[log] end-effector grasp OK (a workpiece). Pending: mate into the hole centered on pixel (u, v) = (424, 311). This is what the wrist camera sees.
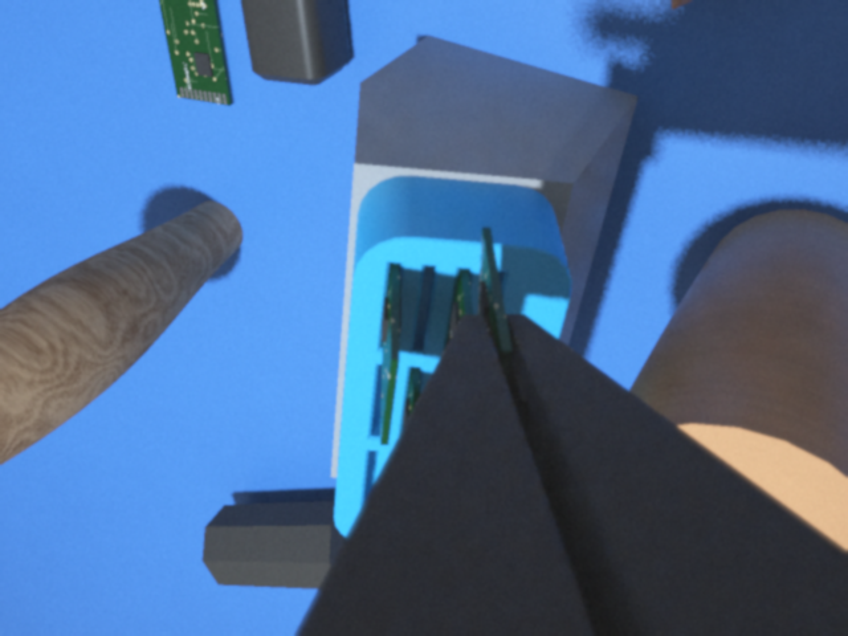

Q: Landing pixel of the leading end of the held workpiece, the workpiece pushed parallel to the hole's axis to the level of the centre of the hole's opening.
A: x=479, y=241
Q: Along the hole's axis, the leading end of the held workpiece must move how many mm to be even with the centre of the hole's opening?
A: 11.8 mm
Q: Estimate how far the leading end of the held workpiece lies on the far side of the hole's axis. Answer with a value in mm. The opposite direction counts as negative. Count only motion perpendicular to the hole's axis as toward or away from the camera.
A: -16.9
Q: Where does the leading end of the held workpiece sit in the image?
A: x=483, y=275
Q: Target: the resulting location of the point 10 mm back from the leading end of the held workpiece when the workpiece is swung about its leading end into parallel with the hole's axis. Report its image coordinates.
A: x=487, y=307
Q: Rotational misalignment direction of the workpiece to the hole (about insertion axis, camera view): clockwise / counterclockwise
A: counterclockwise
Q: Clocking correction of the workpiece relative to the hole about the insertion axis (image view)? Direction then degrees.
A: CW 6 deg
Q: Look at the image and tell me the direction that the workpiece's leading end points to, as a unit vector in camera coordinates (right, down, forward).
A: [-0.04, -0.63, 0.78]
